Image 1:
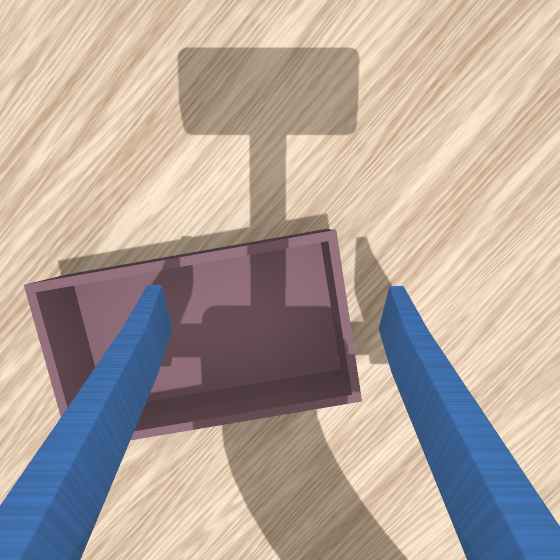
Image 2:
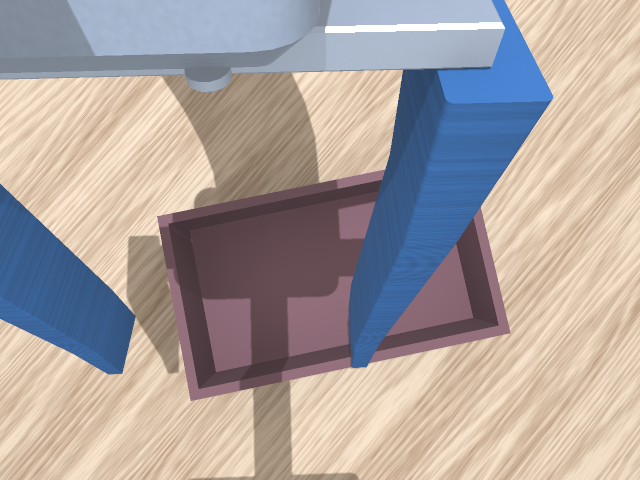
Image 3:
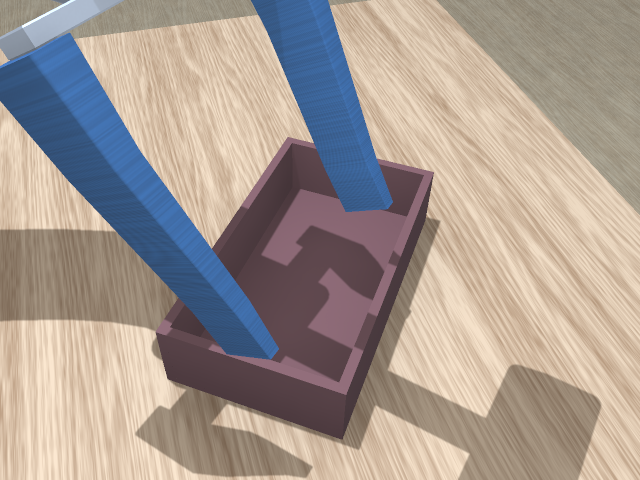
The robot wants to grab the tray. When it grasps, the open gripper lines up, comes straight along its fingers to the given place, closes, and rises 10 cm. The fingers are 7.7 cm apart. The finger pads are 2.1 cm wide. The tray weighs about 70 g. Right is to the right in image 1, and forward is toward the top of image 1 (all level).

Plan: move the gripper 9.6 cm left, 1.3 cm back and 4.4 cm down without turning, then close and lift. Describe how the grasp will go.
It's held firmly, and lifts cleanly.

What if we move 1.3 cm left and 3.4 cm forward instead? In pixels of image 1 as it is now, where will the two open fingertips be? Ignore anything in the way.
(124, 210) and (349, 212)

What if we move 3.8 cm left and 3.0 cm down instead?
(99, 292) and (277, 293)
